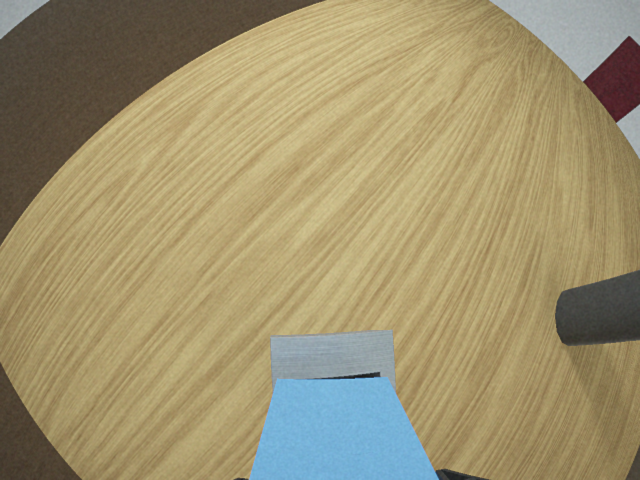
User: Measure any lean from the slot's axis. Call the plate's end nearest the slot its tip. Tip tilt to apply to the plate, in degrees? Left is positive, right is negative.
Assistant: +8°
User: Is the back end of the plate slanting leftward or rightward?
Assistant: It slants leftward.
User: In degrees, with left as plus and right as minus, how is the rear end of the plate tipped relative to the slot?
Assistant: +8°
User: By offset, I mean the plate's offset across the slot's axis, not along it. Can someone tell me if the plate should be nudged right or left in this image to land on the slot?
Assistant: It should be nudged right.
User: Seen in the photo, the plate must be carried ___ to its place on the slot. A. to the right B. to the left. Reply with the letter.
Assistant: A
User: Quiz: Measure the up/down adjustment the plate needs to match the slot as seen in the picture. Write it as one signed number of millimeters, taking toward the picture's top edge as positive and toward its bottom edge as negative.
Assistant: -3.0 mm
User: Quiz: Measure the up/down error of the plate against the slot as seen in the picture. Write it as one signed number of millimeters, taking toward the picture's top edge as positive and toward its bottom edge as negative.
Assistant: +3.0 mm
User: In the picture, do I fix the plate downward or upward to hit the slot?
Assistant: Fix it downward in the picture.
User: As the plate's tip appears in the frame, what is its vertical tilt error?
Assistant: Tip tilted up
